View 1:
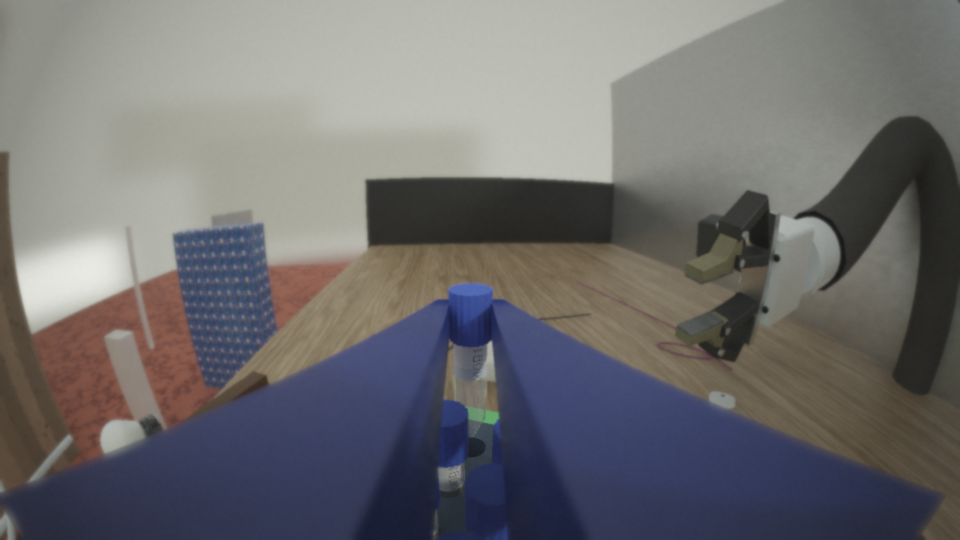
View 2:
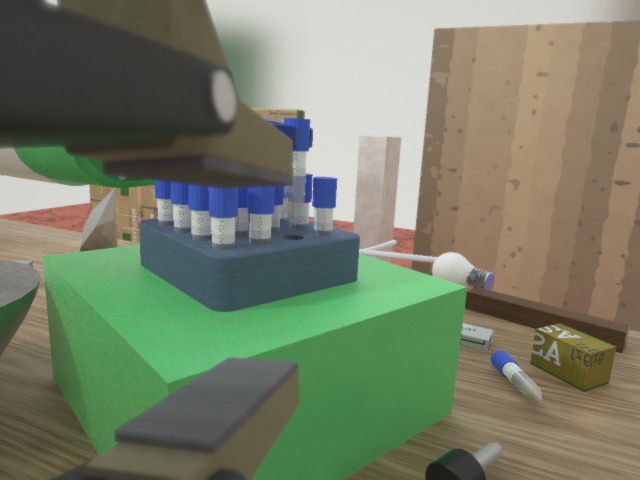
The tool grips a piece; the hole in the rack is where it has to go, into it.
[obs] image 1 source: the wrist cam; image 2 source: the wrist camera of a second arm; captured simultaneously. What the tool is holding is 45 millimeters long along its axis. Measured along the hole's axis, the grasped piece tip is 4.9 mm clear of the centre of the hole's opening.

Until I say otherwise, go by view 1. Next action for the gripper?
It's lined up and straight, so guide it straight in.
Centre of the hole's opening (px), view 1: (470, 446)
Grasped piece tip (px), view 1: (470, 435)
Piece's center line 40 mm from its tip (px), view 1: (470, 310)
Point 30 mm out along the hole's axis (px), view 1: (470, 362)
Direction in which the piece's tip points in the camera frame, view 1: [0.00, 0.97, 0.25]
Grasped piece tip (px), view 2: (293, 226)
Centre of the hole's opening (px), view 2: (293, 237)
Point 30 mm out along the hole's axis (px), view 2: (295, 168)
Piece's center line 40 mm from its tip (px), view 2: (296, 132)
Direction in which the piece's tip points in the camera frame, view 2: [-0.05, 0.97, 0.22]
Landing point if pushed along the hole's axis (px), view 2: (293, 237)
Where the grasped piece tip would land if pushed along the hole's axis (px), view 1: (470, 446)
